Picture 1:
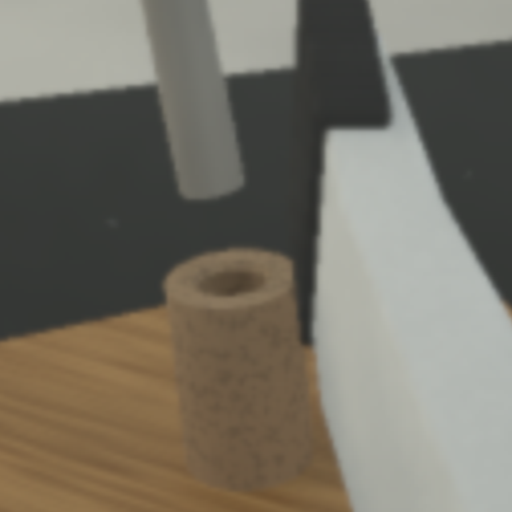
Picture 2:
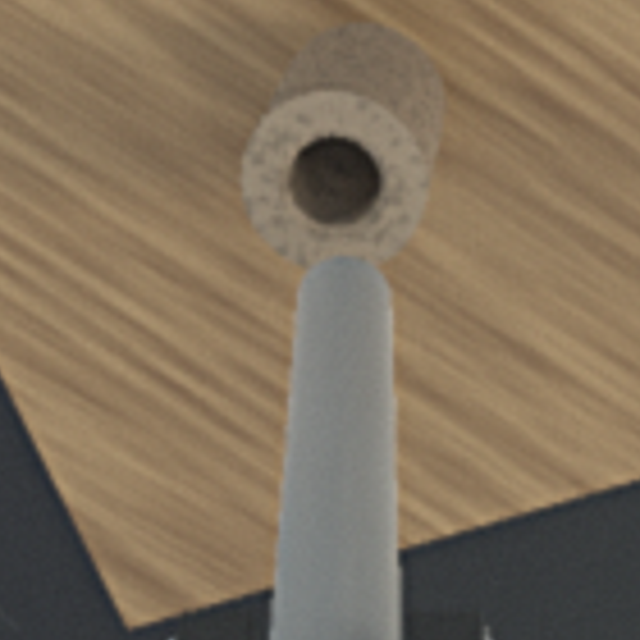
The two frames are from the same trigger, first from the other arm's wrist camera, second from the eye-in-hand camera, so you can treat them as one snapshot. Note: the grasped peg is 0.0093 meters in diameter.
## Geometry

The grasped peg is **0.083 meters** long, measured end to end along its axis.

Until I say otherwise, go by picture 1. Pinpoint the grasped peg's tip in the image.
(212, 186)
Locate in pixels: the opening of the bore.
(231, 278)
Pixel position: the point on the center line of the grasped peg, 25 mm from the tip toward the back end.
(178, 20)
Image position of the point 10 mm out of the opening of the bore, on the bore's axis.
(225, 213)
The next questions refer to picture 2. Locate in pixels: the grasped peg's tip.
(344, 300)
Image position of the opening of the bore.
(333, 184)
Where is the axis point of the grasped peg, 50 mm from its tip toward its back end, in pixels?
(337, 563)
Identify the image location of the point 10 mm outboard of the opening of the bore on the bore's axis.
(322, 216)
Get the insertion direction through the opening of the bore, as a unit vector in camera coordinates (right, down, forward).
[0.09, -0.49, 0.87]
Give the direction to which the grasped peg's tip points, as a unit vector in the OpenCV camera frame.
[0.00, -0.53, 0.85]
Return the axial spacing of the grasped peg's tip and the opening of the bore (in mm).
10.8 mm
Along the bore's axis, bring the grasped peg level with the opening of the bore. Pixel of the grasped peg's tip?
(355, 263)
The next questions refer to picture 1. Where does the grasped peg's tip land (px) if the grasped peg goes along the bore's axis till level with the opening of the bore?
(219, 254)
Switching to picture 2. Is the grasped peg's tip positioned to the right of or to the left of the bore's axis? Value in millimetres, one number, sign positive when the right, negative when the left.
4.7
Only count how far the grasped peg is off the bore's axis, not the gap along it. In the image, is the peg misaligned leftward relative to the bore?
No
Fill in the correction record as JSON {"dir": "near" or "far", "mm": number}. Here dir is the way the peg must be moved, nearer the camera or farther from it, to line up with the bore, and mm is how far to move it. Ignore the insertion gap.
{"dir": "near", "mm": 7.1}
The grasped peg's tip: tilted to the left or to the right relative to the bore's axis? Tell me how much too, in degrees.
left, 6°
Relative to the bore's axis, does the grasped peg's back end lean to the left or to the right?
right
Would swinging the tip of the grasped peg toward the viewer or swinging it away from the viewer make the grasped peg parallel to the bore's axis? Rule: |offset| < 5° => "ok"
ok
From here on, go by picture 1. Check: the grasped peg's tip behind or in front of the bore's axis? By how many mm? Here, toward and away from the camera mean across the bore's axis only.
behind, 8.4 mm
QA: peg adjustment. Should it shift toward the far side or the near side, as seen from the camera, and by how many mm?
Near side, 8.4 mm
